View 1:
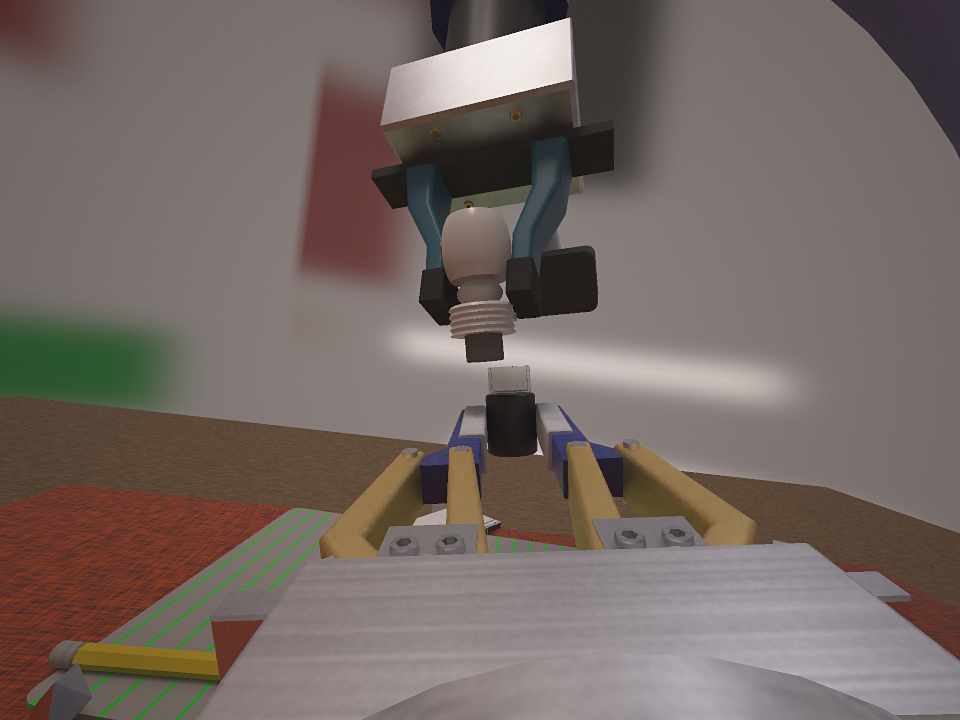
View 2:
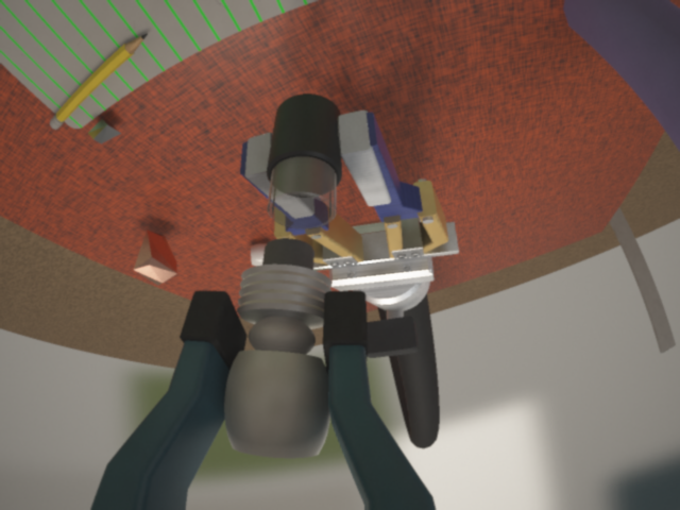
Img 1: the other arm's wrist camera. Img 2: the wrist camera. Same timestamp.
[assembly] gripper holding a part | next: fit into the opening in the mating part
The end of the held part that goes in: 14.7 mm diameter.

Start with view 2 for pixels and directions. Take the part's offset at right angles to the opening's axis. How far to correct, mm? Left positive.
-2.6 mm
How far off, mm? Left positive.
2.6 mm
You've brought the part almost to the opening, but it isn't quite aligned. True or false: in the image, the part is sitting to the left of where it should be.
True
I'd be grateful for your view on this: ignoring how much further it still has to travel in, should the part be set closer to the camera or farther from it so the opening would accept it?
closer
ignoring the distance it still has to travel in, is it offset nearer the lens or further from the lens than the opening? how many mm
further from the lens, 16.6 mm
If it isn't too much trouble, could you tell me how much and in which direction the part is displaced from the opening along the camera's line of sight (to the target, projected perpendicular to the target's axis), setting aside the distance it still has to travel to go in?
16.6 mm away from the camera
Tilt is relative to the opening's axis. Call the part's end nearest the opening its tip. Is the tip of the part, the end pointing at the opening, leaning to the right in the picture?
Yes
